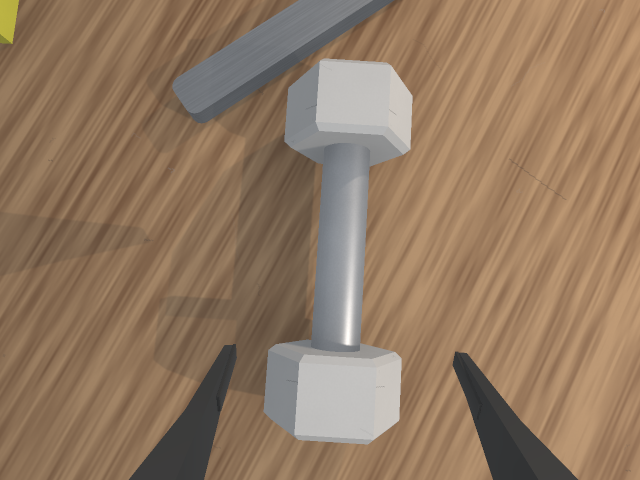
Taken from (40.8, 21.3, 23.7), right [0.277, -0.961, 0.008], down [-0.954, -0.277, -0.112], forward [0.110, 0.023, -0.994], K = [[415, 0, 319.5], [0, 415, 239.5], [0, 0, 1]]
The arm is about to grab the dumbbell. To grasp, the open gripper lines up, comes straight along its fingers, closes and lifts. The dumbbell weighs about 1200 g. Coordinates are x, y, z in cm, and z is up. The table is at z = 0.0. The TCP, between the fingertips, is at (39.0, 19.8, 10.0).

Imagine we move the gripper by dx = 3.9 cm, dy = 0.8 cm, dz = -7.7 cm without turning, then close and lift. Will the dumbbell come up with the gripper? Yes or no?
Yes

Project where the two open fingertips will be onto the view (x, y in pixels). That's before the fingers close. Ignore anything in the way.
(274, 248) and (409, 253)

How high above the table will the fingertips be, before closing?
2.3 cm

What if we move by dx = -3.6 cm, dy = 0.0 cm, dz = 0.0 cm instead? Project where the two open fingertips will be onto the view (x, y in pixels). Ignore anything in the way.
(201, 464) and (425, 471)

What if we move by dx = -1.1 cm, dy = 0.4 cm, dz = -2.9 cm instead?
(232, 364) and (411, 370)

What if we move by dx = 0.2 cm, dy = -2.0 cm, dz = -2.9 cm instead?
(300, 349) and (479, 355)

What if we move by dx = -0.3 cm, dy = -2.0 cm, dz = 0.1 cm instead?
(292, 379) and (512, 387)

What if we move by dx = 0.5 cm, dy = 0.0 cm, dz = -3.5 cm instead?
(256, 325) and (428, 331)

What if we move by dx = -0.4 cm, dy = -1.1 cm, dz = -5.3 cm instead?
(279, 347) and (435, 353)

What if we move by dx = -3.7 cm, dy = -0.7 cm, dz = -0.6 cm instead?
(225, 464) and (440, 471)
